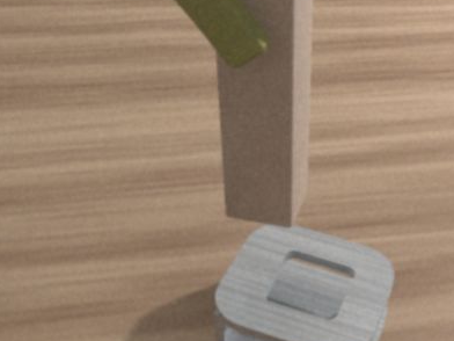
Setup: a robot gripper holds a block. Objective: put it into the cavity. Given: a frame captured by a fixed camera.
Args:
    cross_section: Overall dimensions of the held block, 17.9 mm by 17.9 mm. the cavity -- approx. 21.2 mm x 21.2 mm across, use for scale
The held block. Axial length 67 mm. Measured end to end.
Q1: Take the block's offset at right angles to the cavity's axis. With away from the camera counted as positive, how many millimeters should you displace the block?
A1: -5.3 mm
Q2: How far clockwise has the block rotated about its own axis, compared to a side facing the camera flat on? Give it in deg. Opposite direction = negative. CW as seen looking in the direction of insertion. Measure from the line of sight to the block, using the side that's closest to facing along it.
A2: 17
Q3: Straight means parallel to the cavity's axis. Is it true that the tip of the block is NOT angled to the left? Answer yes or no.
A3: yes
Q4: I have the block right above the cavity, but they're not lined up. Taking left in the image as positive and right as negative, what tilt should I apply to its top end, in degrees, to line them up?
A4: -2°
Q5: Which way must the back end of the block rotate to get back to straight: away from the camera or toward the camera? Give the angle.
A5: Toward the camera, 3°
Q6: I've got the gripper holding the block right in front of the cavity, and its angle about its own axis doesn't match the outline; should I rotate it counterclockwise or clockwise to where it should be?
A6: Rotate it 6° clockwise.
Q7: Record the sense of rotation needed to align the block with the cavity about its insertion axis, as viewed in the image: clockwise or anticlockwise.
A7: clockwise
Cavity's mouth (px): (310, 283)
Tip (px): (267, 202)
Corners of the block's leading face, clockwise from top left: (246, 179), (306, 189), (290, 228), (226, 217)
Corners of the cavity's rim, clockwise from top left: (289, 248), (357, 269), (334, 322), (261, 298)
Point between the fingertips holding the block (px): (269, 33)
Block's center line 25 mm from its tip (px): (266, 122)
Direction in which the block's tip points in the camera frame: [-0.01, 0.78, 0.62]
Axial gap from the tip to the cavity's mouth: 0.0245 m
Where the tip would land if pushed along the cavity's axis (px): (265, 266)
